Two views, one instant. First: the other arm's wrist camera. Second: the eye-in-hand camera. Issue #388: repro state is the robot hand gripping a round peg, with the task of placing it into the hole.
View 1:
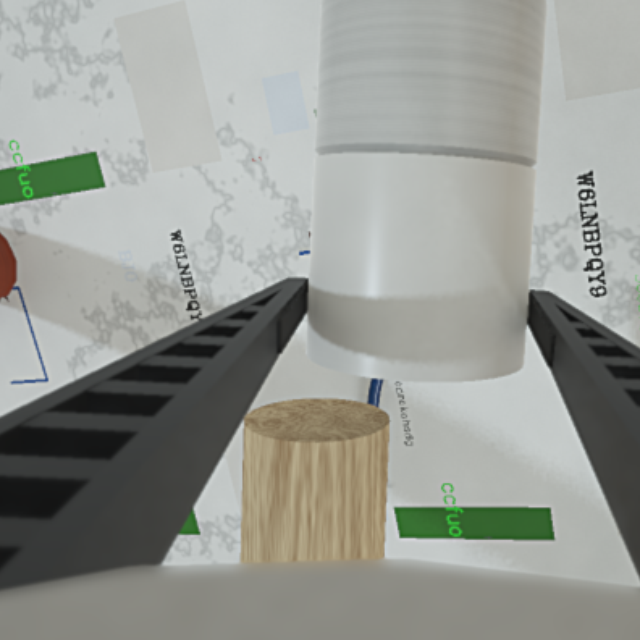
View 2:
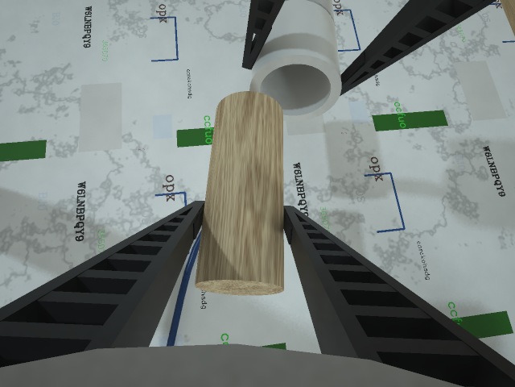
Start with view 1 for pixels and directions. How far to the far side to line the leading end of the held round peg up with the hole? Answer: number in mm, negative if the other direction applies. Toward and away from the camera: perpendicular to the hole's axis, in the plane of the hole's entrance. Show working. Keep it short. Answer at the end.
View 1: tip at (318, 417), hole at (415, 354)
View 2: tip at (249, 115), hole at (294, 92)
Let g be the gap along the axis, d the offset away from view 1's camera, and s the offset to the right in view 1
s ≈ -20.0 mm
In view 1 it looks 14.7 mm out along the axis: 0.98 g - 0.2 d - 0.02 s = 14.7
In view 2 it looks 9.3 mm out along the axis: 0.72 g + 0.6 d + 0.35 s = 9.3
Solving: g = 16.2 mm, d = 7.8 mm
Answer: -7.8
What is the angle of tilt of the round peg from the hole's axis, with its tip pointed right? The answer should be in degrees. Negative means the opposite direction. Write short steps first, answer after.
Tip at (318, 417)
30 mm back along its center line: (313, 550)
If it were straight, that would be at (312, 550)
The difference has a component of 1.4 px right
At about 4.56 px/mm, that's 1.4 / 4.56 = 0.3 mm
Its back end leans asin(0.3 / 30) = 1° that way, so its tip points left
Answer: -1
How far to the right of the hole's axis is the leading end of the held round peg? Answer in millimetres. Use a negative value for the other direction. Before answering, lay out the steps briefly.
Tip at (318, 417), hole at (415, 354)
Gap along the axis ≈ 16.3 mm
Pushed straight in, it lands at (321, 344)
Its miss has a component of 94.4 px left
Scale that way ≈ 4.72 px/mm
Offset = 94.4 / 4.72 = 20.0 mm
Answer: -20.0
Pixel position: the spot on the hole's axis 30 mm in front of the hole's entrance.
(408, 495)
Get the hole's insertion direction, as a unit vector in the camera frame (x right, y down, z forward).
[0.05, -1.00, -0.06]
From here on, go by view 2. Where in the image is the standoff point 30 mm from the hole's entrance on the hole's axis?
(295, 142)
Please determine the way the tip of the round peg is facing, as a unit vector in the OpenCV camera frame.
[0.04, -0.88, 0.47]
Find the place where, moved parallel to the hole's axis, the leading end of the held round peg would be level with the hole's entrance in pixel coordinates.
(251, 89)
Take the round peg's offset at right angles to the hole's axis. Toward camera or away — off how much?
1.5 mm toward the camera.
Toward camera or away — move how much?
1.5 mm away from the camera.
